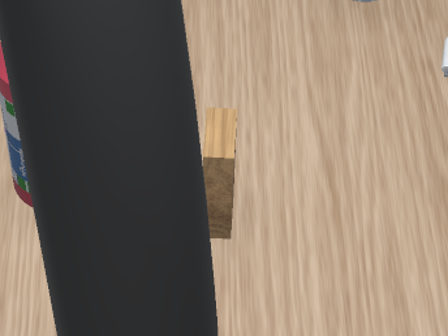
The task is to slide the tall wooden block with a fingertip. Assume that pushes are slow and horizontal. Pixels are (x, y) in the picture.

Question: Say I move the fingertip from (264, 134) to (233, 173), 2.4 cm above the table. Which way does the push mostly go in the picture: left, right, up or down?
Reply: down

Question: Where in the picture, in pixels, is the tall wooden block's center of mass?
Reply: (219, 174)

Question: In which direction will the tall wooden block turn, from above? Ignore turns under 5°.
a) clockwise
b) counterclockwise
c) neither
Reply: c
